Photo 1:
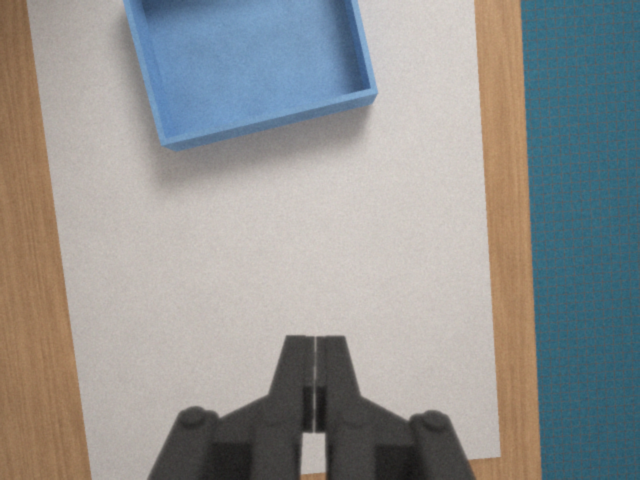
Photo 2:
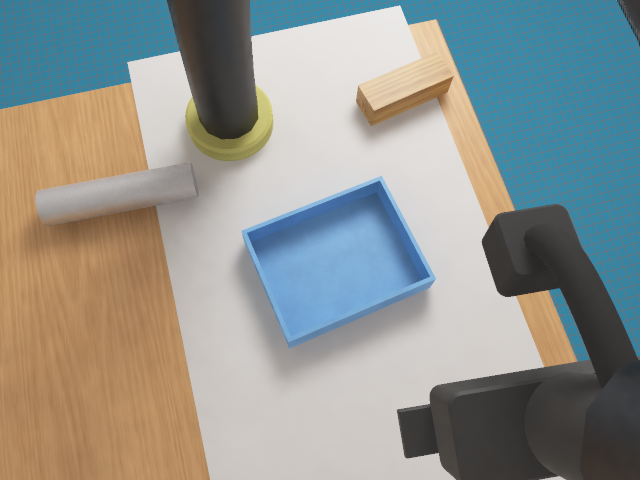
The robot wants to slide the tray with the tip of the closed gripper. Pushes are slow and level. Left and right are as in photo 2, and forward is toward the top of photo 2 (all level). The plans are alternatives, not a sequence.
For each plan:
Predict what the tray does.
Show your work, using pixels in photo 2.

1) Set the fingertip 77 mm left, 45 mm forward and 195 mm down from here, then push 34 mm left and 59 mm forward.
Center of mass: [336, 261]
Path: [330, 365] to [294, 301]
Looking along the push, its line passes 54 mm left of the center of mass.
Pushing on the left turns it clockwise.
Answer: It slides, and turns clockwise by about 20° (seen from above).

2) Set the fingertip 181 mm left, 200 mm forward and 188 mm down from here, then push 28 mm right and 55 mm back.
Center of mass: [336, 261]
Path: [224, 205] to [250, 258]
Looking along the push, its line passes 72 mm right of the center of mass.
Pushing on the right turns it counterclockwise.
Answer: It slides, and turns counterclockwise by about 15° (seen from above).
